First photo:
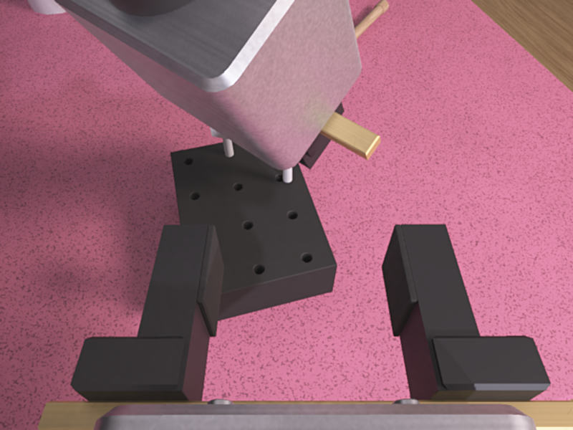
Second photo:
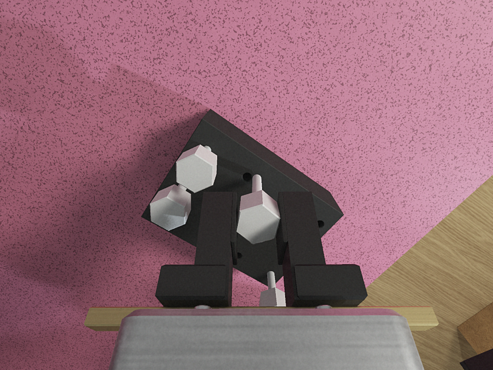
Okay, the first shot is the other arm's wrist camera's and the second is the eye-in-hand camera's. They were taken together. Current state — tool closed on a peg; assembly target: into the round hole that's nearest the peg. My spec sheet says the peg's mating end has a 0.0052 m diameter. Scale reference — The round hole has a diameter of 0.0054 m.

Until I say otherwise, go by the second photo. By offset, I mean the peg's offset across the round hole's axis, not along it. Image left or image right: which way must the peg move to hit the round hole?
Image left
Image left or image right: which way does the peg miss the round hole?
Image right
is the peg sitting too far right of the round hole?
yes
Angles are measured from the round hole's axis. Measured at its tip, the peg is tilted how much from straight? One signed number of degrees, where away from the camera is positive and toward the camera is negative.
+2°
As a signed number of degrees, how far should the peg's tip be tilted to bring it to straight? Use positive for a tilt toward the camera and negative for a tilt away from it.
+2°
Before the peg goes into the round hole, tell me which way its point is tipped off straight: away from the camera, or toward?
Away
